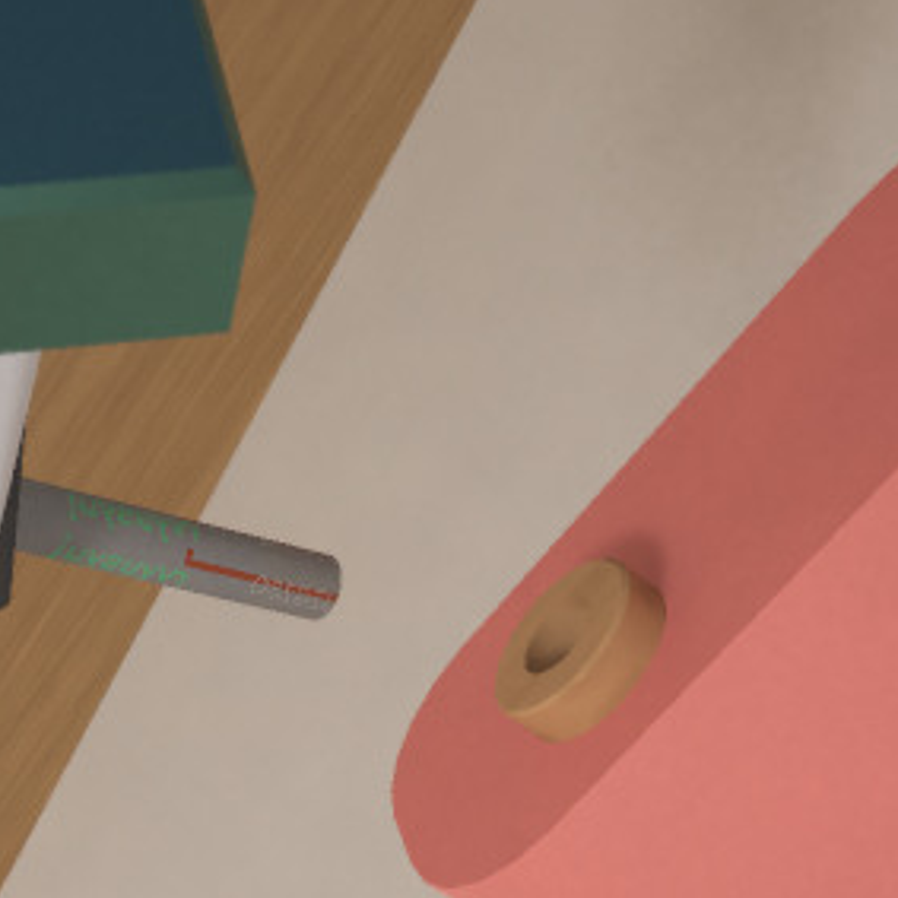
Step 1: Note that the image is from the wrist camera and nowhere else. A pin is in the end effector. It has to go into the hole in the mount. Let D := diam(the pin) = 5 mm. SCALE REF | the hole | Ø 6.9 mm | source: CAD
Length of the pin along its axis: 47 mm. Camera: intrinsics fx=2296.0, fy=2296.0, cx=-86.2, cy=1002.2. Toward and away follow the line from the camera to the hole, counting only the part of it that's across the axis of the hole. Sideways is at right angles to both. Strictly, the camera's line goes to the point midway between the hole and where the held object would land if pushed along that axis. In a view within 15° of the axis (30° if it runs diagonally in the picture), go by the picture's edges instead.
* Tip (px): (320, 587)
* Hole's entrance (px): (556, 635)
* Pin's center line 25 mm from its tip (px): (38, 518)
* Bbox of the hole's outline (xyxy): [524, 596, 590, 673]
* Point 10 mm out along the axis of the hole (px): (459, 566)
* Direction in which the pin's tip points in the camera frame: [0.87, 0.10, 0.48]
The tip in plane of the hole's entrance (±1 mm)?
No
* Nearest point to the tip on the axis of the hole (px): (374, 505)
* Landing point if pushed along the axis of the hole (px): (502, 713)
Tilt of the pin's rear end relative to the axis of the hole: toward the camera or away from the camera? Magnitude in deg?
Toward, 17°
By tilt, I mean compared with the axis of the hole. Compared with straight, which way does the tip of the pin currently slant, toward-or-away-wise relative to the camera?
Away from the camera
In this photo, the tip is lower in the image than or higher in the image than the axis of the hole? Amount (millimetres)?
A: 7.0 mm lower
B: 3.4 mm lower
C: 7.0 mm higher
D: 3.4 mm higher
A
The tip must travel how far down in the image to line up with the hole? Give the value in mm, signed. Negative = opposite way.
-7.0
